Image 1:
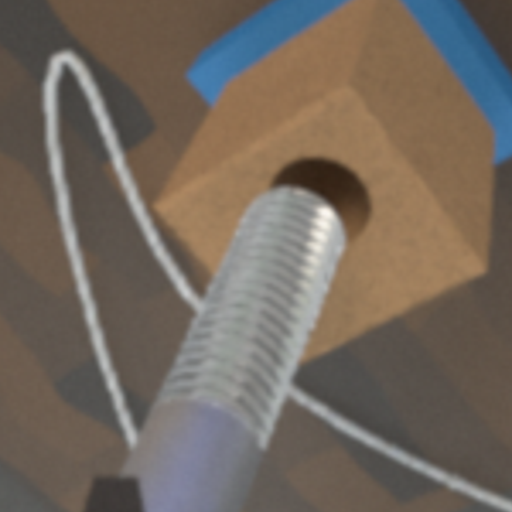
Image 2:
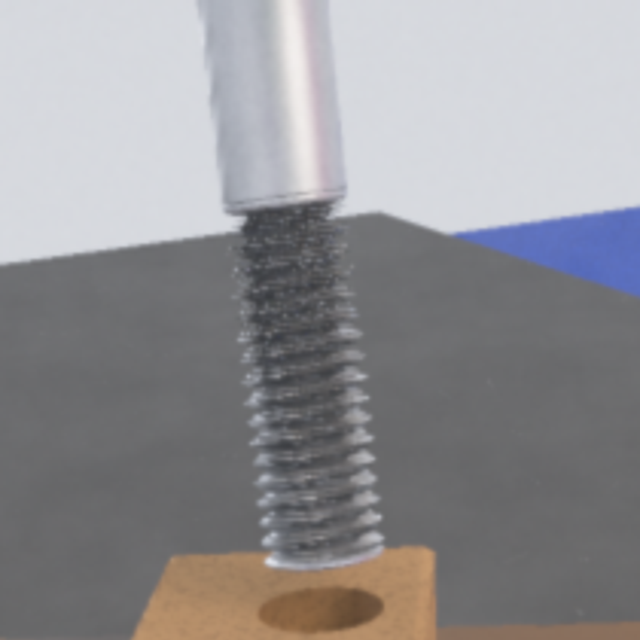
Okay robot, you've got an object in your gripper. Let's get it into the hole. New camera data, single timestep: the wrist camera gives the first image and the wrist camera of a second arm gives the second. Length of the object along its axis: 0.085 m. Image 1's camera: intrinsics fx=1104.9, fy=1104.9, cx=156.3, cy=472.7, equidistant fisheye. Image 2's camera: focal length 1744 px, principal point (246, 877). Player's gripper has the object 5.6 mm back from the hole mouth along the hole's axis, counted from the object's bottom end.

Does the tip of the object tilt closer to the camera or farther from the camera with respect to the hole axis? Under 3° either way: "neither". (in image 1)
Closer
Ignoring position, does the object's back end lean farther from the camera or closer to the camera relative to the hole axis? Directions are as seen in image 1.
Farther
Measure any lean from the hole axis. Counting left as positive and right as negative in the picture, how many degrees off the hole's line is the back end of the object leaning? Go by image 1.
2°
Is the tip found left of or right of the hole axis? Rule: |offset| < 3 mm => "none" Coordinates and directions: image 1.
none
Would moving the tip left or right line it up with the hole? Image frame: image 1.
Right
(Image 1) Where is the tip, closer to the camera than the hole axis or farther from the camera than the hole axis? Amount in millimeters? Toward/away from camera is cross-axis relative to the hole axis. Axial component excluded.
Farther, 2.1 mm
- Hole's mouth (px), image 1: (319, 203)
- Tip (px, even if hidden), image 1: (295, 226)
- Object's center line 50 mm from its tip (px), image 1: (190, 471)
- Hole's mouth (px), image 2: (321, 609)
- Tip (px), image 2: (324, 560)
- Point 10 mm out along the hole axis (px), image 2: (316, 535)
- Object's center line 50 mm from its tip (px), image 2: (279, 151)
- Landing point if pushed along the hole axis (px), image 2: (327, 601)
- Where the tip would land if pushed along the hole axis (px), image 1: (302, 209)
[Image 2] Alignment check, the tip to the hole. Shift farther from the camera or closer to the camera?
Closer
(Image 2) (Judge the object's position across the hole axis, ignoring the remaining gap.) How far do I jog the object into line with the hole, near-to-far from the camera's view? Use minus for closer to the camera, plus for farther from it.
-2.9 mm
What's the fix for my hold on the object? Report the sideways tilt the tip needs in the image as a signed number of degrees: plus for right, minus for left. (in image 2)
-3°
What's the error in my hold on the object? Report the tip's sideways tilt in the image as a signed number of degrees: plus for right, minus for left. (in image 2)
3°
